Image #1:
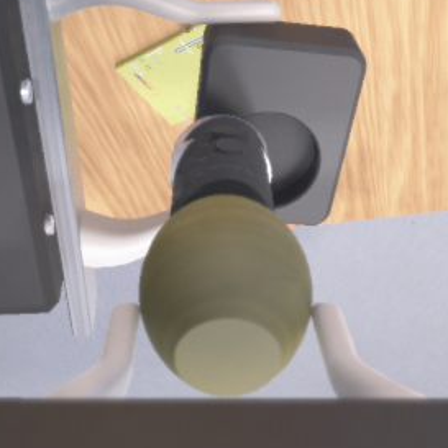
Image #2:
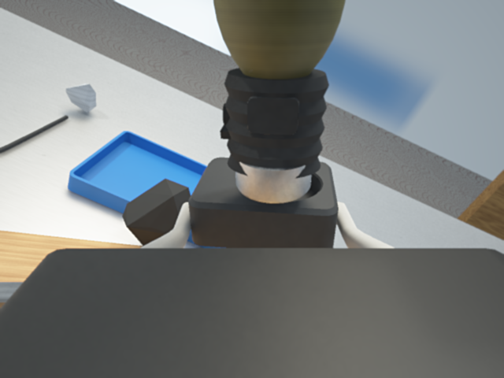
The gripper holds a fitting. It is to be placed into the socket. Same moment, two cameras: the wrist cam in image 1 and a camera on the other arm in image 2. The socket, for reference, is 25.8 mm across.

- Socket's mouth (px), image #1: (265, 163)
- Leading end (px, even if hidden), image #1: (219, 157)
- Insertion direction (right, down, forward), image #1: [0.01, -0.61, 0.79]
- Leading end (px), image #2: (272, 184)
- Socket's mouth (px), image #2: (283, 181)
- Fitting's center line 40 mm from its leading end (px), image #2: (277, 43)
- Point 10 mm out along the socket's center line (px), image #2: (284, 154)
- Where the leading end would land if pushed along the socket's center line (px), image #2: (272, 198)
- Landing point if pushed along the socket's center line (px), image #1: (219, 148)
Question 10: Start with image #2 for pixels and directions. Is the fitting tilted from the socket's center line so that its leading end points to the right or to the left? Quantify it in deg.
Left, 0.2 degrees
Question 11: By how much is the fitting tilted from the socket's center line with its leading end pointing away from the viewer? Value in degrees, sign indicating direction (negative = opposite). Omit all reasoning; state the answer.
+0.1
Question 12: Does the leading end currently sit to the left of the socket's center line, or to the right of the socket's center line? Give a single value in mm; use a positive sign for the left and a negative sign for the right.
+3.2
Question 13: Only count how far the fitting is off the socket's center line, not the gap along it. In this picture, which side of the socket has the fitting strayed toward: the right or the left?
It has strayed toward the left.
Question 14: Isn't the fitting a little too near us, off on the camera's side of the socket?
Yes
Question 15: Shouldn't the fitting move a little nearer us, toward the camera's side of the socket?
No
